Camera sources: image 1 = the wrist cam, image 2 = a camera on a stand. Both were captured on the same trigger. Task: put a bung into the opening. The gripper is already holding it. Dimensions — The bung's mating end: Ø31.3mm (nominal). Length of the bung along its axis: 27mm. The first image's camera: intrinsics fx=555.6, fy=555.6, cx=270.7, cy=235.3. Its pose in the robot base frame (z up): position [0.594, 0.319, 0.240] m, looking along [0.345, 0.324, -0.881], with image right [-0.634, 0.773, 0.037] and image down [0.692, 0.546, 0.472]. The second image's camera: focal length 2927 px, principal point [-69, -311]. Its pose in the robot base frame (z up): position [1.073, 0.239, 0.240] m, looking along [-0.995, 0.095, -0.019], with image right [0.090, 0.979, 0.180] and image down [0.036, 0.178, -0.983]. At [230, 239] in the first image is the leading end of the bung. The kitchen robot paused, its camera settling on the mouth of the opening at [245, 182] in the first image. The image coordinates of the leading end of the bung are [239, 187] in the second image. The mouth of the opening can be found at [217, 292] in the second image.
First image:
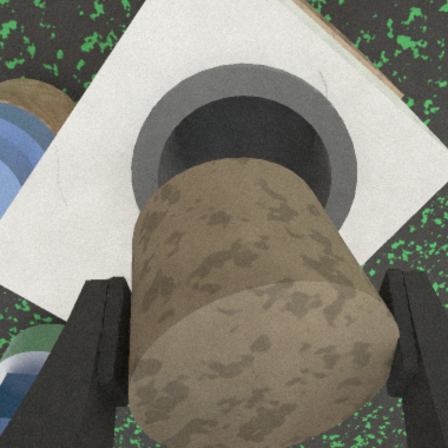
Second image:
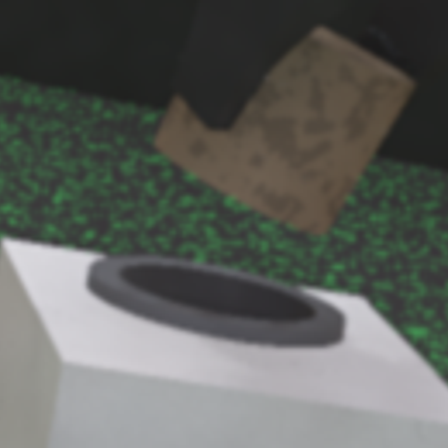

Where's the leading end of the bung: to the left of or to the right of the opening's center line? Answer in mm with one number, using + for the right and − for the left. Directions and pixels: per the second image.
0.4
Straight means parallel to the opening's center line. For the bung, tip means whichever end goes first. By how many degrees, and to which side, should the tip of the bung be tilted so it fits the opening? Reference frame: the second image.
16.6° to the right
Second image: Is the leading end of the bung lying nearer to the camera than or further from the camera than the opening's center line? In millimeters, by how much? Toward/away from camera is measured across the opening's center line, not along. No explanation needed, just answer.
Nearer, 3.3 mm
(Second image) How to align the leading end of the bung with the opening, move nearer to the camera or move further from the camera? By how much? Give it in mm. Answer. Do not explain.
Further, 3.3 mm
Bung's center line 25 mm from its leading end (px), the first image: [266, 368]
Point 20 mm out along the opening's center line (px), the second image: [240, 166]
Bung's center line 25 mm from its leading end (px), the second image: [313, 44]
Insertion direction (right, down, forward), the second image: [-0.18, 0.98, 0.02]
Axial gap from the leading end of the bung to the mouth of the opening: 17.4 mm
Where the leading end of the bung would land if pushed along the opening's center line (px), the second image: [219, 296]
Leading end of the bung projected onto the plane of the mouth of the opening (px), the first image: [232, 194]
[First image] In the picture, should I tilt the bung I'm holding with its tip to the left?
No
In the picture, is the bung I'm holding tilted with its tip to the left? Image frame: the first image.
Yes
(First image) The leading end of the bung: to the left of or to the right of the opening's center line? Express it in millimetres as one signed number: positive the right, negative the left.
-2.2
